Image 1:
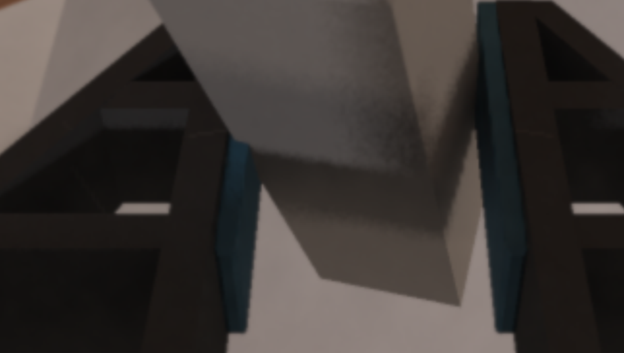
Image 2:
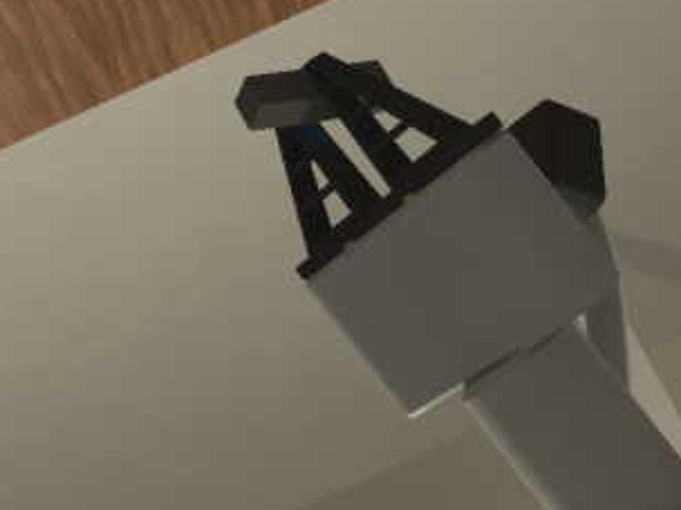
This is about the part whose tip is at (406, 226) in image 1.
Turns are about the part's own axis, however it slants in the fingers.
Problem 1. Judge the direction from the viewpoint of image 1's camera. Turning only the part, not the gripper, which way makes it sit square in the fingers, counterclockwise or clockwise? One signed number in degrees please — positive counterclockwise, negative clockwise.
13.7
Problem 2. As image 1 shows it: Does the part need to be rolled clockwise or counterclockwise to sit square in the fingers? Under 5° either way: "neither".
counterclockwise
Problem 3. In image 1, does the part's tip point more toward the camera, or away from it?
away
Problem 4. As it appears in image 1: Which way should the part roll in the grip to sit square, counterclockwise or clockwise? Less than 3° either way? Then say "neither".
counterclockwise
